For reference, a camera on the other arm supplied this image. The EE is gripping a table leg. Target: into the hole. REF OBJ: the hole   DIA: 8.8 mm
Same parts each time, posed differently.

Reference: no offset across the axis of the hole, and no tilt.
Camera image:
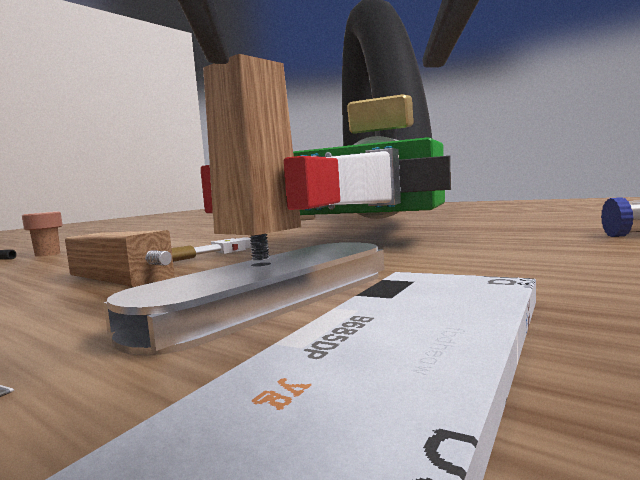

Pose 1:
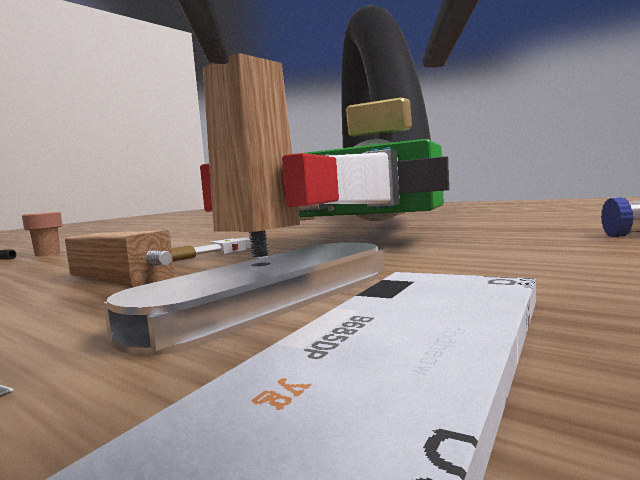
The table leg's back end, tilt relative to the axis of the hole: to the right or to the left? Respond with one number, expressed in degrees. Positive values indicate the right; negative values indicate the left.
0
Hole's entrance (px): [261, 264]

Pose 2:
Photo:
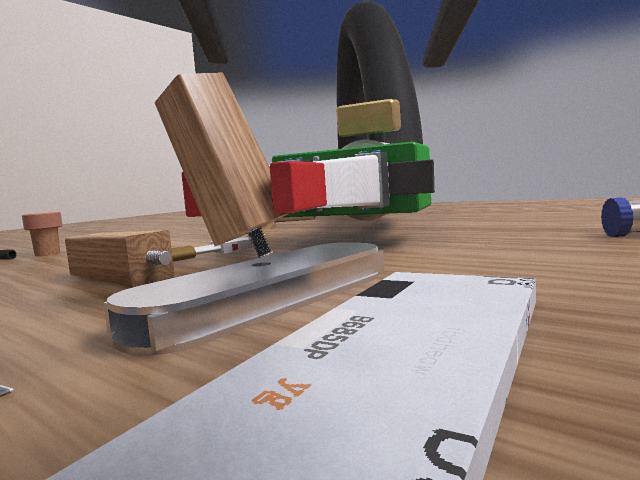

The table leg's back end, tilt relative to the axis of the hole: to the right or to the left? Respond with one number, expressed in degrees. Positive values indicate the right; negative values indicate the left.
-19
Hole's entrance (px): [261, 264]

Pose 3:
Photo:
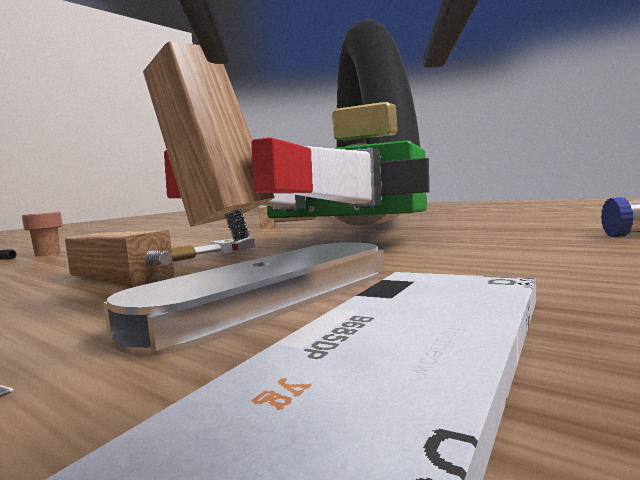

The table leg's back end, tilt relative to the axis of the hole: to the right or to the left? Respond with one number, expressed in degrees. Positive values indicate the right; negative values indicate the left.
-14
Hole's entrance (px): [261, 264]

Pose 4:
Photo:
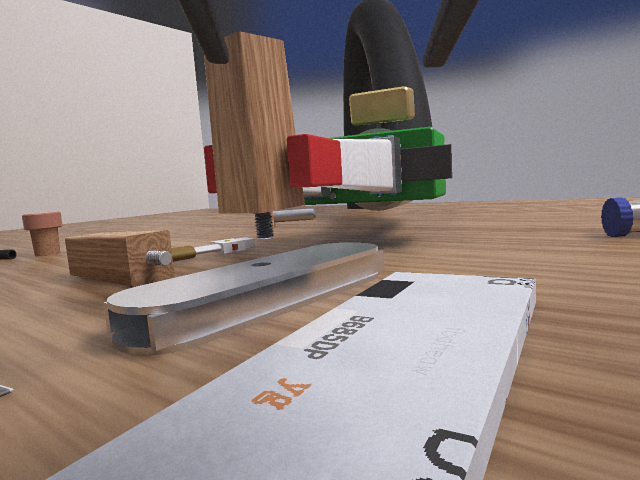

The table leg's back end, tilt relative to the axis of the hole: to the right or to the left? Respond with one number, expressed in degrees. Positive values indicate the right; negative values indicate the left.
-2
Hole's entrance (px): [261, 264]

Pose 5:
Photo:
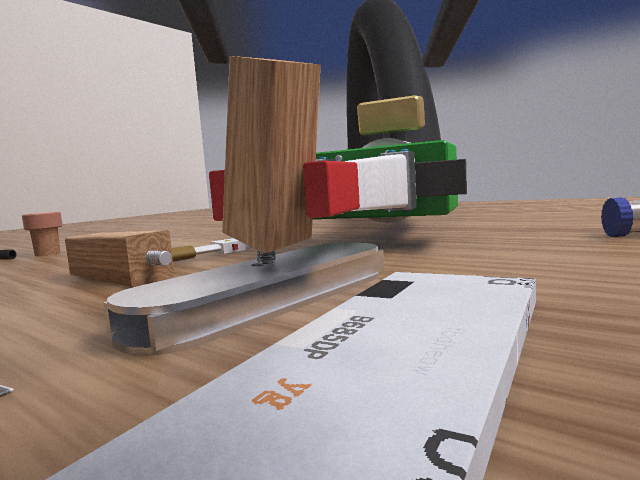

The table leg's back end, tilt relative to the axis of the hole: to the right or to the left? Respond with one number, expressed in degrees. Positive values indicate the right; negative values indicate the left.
7
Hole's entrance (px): [261, 264]
